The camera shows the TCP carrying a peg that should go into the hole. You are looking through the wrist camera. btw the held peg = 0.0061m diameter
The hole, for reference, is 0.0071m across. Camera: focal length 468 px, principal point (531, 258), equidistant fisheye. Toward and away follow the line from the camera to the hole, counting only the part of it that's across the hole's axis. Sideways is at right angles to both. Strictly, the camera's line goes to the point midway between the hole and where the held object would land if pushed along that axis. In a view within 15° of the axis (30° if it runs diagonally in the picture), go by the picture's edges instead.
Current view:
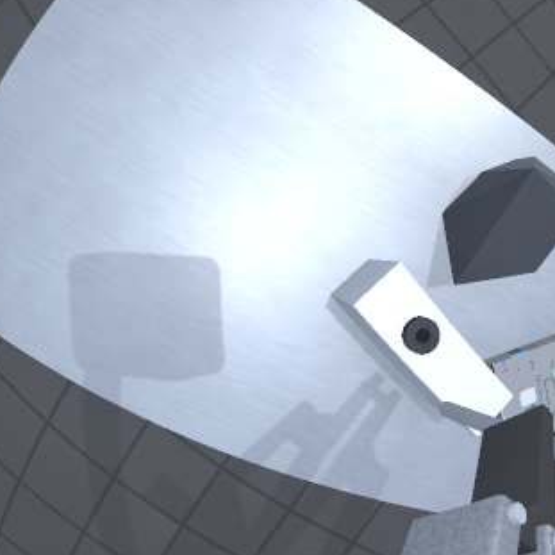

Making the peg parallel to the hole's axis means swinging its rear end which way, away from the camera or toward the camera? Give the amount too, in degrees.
Toward, 5°

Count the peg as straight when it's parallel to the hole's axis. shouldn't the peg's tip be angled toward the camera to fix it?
no

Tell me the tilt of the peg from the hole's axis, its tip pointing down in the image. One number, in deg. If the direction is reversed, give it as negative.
7

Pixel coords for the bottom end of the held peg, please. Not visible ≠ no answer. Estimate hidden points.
(445, 408)

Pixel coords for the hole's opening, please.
(423, 336)

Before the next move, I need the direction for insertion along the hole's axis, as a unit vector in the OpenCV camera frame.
[-0.58, -0.02, 0.82]

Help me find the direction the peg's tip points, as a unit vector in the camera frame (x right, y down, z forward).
[-0.68, 0.04, 0.73]

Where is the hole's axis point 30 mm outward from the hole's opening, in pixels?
(451, 348)

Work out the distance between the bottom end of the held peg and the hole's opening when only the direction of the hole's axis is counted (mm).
43.2 mm

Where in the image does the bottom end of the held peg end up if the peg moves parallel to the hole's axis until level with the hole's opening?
(404, 380)

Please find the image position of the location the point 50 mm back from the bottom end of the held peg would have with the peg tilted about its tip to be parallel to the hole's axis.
(521, 458)
